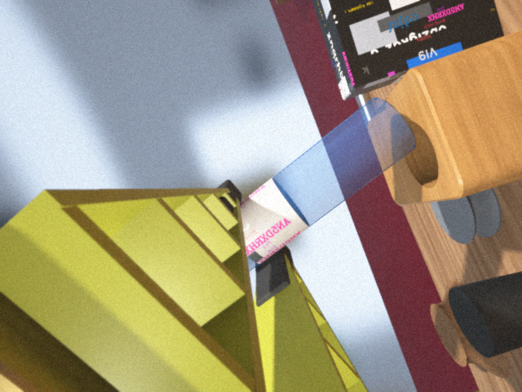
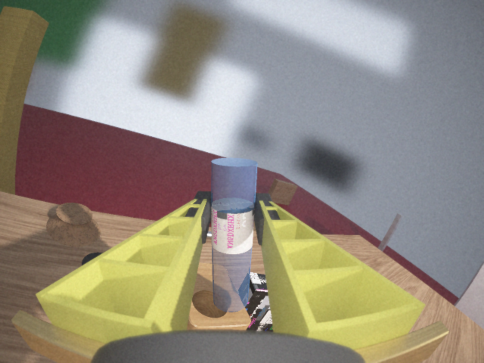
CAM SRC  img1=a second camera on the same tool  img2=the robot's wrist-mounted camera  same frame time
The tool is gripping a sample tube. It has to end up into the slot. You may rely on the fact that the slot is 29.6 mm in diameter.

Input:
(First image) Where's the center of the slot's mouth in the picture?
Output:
(418, 155)
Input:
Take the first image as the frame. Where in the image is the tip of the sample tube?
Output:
(394, 122)
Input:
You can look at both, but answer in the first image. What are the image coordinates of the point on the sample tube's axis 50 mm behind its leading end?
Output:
(301, 193)
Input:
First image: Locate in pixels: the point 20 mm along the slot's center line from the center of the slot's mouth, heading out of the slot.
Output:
(372, 170)
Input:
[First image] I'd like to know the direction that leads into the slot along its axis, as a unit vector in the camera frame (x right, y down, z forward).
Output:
[0.95, -0.31, -0.07]
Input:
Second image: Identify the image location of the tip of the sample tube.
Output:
(230, 300)
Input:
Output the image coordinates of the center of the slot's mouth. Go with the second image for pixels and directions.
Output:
(210, 303)
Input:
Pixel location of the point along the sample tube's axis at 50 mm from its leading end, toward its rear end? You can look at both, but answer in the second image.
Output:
(231, 250)
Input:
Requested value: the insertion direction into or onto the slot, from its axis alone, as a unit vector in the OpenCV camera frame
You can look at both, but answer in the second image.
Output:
[-0.38, 0.89, 0.23]
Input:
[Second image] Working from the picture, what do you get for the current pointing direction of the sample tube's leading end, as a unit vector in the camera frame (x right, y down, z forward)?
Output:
[-0.04, 0.96, 0.27]
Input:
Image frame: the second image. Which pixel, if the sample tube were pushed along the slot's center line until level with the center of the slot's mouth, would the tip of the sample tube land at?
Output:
(228, 304)
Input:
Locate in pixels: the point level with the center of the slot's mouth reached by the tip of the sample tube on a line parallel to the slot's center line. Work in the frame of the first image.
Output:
(405, 119)
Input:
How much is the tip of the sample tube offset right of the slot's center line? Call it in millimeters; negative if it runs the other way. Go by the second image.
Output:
+13.3
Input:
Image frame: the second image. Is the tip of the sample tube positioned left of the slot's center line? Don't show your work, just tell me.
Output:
no
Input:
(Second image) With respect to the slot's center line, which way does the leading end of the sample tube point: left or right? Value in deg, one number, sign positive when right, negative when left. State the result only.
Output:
+19
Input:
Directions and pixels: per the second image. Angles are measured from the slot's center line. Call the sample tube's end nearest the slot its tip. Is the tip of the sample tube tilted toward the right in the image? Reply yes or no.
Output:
yes
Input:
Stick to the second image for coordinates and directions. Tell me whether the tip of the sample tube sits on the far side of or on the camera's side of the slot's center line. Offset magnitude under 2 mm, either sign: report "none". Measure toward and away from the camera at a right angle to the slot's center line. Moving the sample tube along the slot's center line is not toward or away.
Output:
far side
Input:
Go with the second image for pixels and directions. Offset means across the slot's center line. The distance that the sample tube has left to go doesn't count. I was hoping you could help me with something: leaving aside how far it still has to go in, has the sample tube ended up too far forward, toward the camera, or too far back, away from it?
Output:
back
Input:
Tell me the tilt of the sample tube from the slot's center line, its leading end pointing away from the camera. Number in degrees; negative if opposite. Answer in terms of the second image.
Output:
+6
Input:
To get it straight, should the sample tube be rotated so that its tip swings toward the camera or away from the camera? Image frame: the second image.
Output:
Toward the camera
